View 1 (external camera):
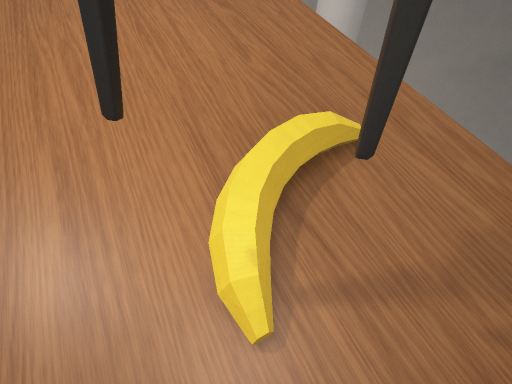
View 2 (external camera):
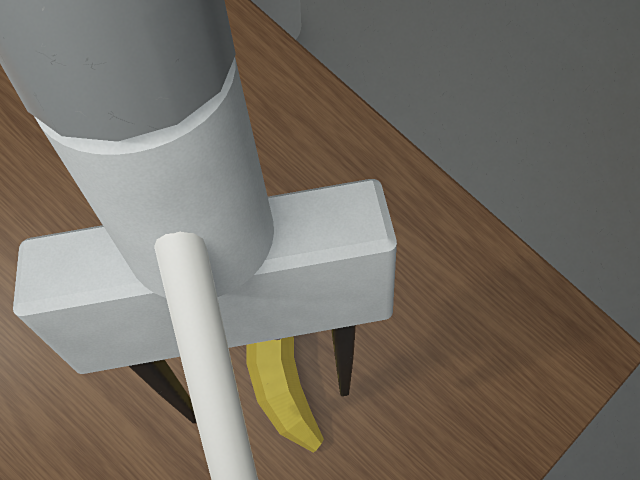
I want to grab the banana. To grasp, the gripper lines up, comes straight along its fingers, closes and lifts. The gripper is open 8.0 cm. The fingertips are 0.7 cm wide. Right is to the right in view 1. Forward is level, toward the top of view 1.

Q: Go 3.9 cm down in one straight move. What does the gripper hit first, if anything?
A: Nothing
